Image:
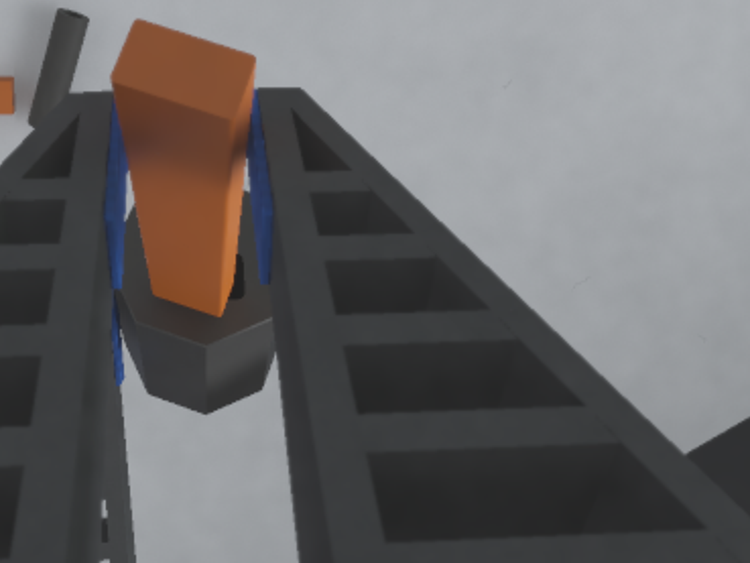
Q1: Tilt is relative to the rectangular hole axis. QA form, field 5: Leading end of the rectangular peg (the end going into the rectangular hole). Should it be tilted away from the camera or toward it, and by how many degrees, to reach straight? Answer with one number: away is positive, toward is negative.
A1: -9°
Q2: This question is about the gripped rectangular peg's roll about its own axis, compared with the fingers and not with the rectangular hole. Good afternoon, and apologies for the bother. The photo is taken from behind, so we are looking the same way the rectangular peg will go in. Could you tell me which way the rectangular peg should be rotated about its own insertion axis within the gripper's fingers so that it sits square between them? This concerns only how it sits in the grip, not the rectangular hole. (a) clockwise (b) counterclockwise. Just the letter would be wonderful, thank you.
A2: b
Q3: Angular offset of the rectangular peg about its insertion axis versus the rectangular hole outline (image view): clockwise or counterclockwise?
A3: clockwise
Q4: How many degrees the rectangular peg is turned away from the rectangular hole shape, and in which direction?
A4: 21° clockwise
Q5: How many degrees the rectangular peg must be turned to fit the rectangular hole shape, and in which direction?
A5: 21° counterclockwise
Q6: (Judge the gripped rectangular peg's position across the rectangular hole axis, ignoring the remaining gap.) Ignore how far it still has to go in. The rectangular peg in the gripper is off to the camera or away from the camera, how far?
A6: To the camera, 2.8 mm.
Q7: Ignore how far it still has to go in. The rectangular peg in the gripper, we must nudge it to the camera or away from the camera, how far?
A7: Away from the camera, 2.8 mm.
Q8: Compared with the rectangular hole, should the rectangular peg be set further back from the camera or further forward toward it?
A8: Further back
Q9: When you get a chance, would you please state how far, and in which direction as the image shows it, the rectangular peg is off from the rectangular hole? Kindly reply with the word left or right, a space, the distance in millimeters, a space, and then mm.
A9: left 1.9 mm
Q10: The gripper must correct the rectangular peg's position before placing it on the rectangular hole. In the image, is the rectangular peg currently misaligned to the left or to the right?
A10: To the left
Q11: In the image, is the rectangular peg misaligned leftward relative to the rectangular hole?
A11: Yes
